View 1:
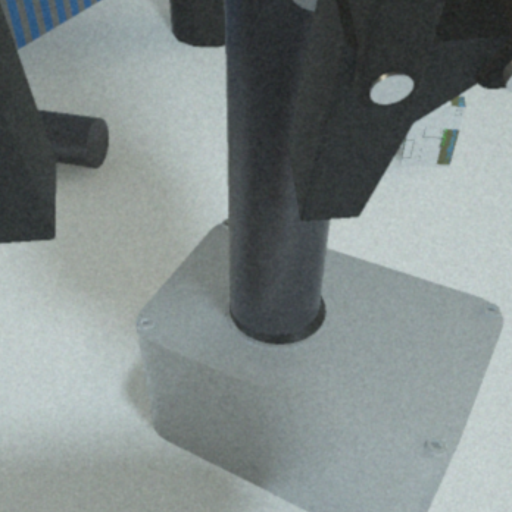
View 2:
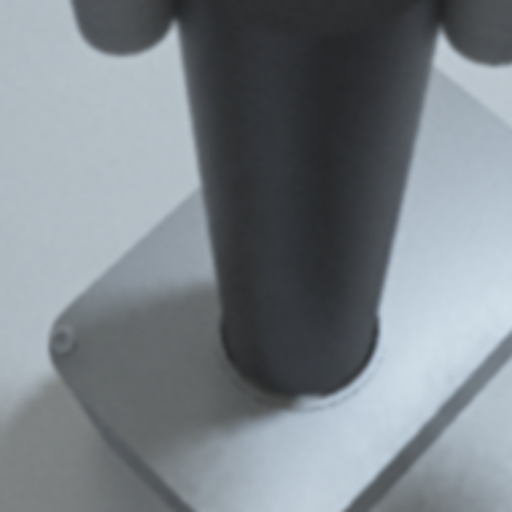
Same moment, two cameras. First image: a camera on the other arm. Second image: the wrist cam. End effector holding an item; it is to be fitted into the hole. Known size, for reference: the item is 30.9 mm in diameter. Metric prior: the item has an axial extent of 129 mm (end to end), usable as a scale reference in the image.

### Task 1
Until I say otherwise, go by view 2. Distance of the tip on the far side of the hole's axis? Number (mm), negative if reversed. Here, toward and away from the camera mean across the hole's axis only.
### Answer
-1
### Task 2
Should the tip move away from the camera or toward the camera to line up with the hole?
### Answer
away
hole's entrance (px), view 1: (277, 308)
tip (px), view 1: (274, 301)
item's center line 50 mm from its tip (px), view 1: (280, 183)
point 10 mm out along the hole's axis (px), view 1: (278, 287)
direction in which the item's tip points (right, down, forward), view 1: [0.07, 0.68, 0.73]
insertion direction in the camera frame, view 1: [0.07, 0.68, 0.73]
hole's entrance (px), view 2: (299, 324)
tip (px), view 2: (299, 324)
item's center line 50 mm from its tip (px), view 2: (301, 225)
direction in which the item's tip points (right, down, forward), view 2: [-0.06, 0.43, 0.90]
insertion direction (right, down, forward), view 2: [-0.05, 0.43, 0.90]
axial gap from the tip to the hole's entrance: 4 mm
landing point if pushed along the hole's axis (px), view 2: (299, 330)
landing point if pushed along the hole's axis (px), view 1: (273, 308)
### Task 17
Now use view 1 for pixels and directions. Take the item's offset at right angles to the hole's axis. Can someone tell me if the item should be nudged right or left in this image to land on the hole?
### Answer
It should be nudged right.
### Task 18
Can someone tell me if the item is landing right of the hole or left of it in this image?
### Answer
It's landing left of it.
